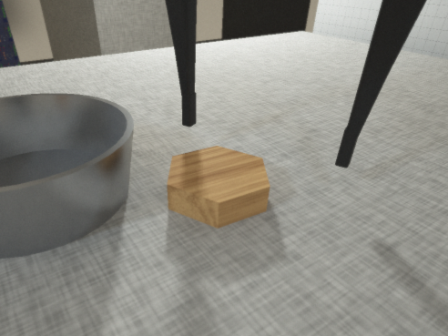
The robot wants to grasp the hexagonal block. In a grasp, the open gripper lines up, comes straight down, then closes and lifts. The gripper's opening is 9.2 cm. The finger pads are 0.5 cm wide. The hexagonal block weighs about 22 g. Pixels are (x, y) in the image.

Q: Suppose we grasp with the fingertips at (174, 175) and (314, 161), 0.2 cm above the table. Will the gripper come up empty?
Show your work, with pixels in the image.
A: Way in: a finger hits the hexagonal block at (173, 158).
Answer: Yes
